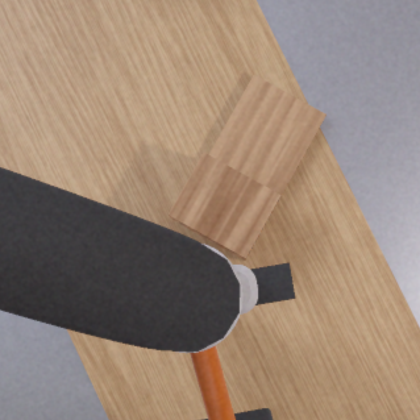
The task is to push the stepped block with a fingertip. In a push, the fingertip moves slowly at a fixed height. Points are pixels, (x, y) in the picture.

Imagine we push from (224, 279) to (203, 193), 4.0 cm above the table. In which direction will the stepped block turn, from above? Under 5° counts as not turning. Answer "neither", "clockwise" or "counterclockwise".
clockwise
